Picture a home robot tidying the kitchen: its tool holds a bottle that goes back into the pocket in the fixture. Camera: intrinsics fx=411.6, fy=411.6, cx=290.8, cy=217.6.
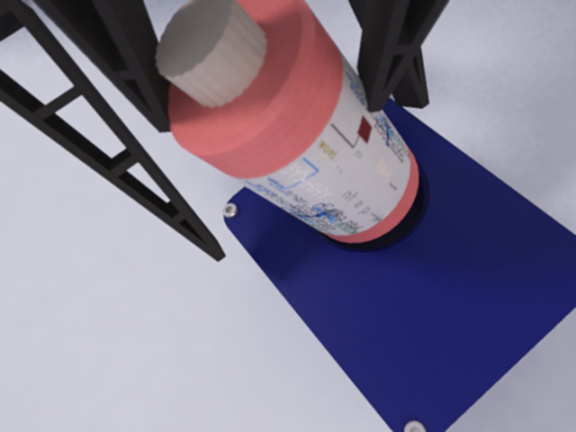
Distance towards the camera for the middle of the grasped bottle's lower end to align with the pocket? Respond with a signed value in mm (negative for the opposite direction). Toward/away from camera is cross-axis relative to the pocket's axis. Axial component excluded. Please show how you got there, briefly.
Lower end at [361, 188], pocket at [363, 192]
Gap along the axis ≈ 9.0 mm
Pushed straight in, it lands at [363, 198]
Its miss has a component of 5.8 px closer to the camera
Scale that way ≈ 2.2 px/mm
Offset = 5.8 / 2.2 = 2.6 mm
So: -2.6

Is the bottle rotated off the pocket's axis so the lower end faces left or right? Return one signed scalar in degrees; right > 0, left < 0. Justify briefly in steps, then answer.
Lower end at [361, 188]
50 mm back along its center line: [292, 124]
If it were straight, that would be at [348, 105]
The difference has a component of 59.1 px left
At about 3.53 px/mm, that's 59.1 / 3.53 = 16.7 mm
Its upper end leans asin(16.7 / 50) = 20° that way, so its lower end points right
So: 20

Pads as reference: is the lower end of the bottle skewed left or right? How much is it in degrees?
Right, 31 degrees

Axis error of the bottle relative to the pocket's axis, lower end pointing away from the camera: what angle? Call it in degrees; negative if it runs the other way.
0
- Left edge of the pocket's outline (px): [305, 201]
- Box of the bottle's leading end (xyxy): [315, 140, 414, 238]
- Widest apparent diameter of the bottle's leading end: 108 px
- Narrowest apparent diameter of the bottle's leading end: 89 px
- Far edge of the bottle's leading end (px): [354, 143]
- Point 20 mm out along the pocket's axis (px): [359, 167]
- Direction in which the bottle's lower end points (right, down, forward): [0.54, 0.31, 0.78]
